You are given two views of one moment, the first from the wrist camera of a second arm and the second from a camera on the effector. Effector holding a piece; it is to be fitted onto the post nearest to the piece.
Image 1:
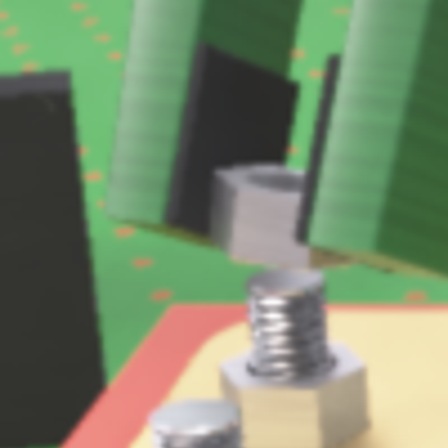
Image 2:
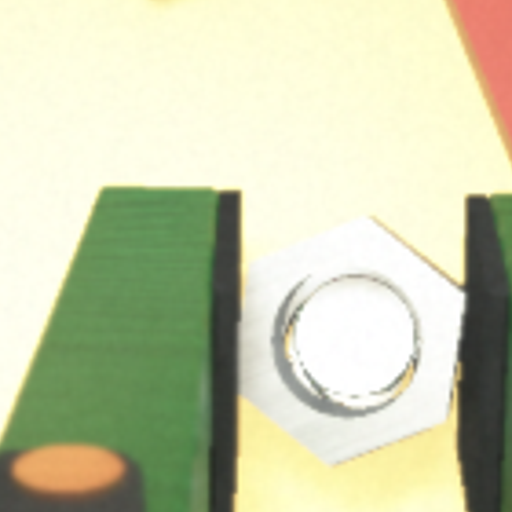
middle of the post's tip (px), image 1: (284, 278)
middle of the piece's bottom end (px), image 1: (283, 253)
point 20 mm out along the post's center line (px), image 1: (266, 72)
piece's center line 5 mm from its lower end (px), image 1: (288, 201)
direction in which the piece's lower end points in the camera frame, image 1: [-0.12, 0.94, 0.33]
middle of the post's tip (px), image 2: (355, 335)
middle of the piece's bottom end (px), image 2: (356, 333)
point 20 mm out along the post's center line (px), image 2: (367, 297)
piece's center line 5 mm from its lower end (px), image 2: (349, 339)
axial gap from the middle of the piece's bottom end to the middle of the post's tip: 2.5 mm
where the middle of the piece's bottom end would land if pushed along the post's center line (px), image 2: (355, 338)
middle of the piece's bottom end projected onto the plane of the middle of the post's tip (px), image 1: (285, 278)
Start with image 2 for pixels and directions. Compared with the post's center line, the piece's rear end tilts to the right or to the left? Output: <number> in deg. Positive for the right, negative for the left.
-7
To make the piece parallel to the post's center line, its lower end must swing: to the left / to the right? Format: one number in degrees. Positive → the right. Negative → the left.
-7
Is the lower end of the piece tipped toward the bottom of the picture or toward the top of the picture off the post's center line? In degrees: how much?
10° up
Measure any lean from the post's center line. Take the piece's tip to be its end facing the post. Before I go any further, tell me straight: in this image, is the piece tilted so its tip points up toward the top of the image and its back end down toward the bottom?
Yes
